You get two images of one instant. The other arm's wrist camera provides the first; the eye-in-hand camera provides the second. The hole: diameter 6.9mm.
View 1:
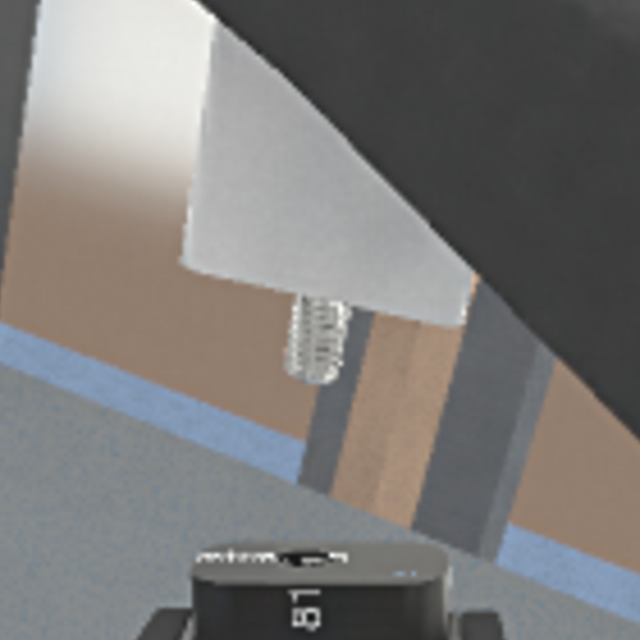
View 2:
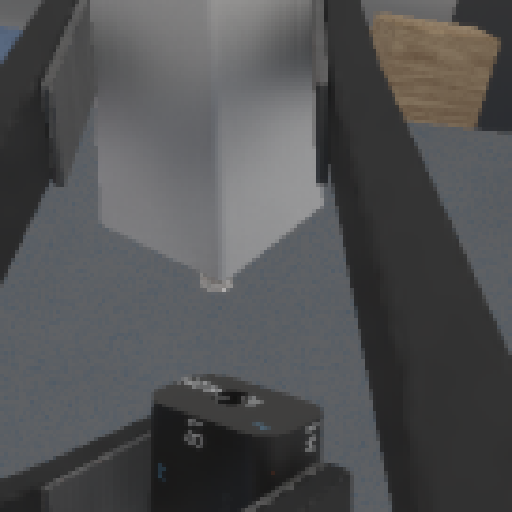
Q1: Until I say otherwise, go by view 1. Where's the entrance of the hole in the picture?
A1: (304, 558)
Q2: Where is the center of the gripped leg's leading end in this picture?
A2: (310, 371)
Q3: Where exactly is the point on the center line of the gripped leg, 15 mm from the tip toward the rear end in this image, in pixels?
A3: (334, 238)
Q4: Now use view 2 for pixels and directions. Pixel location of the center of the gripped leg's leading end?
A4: (216, 282)
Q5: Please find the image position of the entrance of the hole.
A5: (231, 397)
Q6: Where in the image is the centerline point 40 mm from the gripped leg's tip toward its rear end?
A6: (206, 76)
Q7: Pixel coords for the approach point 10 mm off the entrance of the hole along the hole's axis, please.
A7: (233, 343)
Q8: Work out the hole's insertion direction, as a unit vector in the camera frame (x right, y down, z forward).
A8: [-0.03, 1.00, 0.07]
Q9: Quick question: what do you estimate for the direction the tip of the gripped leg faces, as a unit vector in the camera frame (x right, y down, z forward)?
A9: [0.01, 0.89, 0.46]
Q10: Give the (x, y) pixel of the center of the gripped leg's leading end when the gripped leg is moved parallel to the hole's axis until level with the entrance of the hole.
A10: (213, 412)
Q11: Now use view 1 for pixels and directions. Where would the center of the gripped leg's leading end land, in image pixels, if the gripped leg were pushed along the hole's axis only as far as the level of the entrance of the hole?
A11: (316, 575)
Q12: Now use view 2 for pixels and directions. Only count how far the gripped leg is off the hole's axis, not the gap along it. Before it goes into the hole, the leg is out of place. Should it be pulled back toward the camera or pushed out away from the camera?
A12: Pushed out
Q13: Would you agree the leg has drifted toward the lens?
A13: Yes
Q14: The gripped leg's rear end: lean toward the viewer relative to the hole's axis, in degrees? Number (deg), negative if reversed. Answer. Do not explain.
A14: 23
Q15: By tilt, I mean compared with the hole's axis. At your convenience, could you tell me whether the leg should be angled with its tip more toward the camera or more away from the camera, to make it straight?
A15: Toward
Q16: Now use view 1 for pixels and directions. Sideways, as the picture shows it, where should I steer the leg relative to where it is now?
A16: Further left
